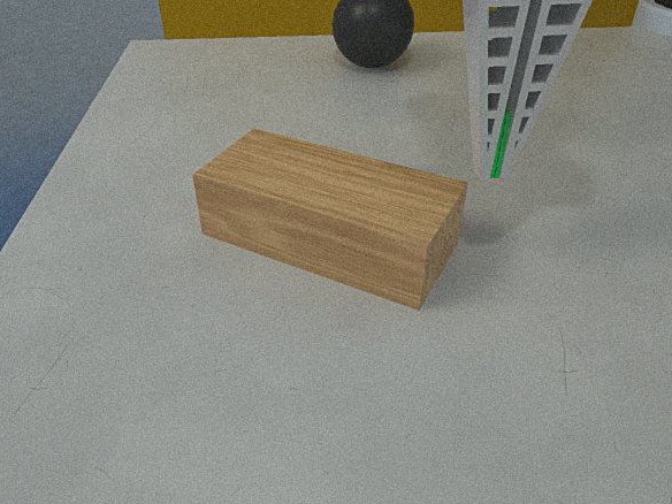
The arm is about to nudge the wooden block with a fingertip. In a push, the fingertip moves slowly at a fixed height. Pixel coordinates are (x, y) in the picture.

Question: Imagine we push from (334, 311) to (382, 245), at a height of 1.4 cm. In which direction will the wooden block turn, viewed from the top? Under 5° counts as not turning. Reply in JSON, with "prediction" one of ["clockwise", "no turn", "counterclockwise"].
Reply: {"prediction": "counterclockwise"}
